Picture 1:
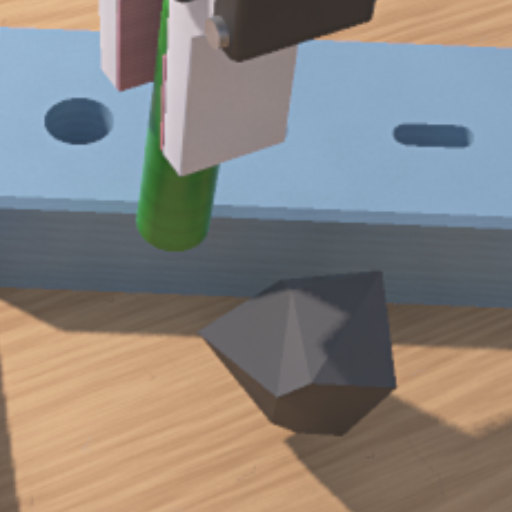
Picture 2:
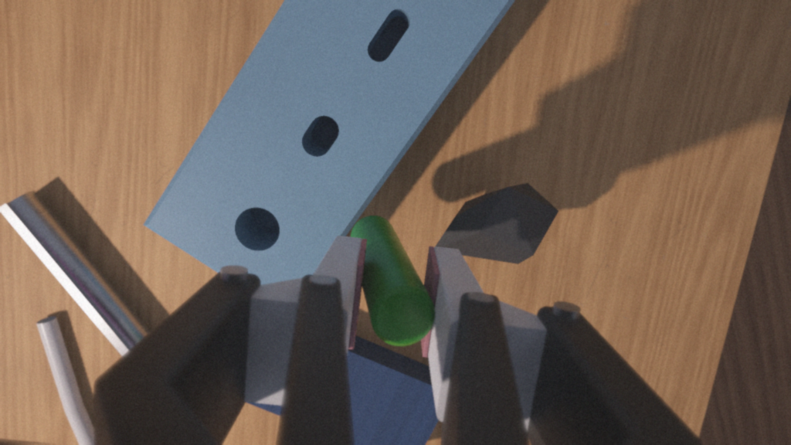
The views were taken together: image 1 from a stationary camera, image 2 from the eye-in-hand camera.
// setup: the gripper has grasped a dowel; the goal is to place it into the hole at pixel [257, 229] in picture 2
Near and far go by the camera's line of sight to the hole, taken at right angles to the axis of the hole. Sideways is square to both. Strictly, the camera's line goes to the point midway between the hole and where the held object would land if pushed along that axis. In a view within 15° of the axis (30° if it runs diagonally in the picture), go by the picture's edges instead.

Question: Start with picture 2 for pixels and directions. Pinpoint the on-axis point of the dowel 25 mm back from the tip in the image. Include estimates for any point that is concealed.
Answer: (382,262)
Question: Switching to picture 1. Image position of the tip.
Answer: (172,225)
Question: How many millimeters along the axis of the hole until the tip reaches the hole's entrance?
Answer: 1.8 mm
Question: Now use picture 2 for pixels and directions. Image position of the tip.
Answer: (372,236)
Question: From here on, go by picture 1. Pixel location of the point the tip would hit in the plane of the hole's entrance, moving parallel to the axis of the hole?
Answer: (172,232)
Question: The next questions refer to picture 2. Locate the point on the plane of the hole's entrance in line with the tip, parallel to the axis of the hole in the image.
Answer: (372,234)
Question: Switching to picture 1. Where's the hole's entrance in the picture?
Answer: (79,121)
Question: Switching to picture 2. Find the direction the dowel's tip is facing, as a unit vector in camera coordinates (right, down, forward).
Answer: [-0.14, -0.26, 0.96]
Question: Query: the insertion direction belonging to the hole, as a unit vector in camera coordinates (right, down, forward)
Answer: [0.00, -0.24, 0.97]
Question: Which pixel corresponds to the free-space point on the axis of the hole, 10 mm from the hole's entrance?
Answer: (249,238)
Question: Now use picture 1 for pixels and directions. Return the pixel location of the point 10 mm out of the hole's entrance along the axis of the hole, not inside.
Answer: (78,81)
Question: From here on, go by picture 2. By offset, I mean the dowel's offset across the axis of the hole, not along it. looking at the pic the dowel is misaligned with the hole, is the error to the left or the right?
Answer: to the right
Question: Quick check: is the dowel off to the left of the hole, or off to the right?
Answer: It's off to the right.
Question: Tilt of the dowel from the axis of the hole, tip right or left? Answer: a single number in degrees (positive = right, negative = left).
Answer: -7.7
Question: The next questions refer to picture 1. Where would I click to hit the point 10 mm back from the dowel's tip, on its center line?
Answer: (177,191)
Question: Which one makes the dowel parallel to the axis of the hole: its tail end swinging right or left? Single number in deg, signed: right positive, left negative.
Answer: -3.6
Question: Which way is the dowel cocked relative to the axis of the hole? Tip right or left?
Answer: left
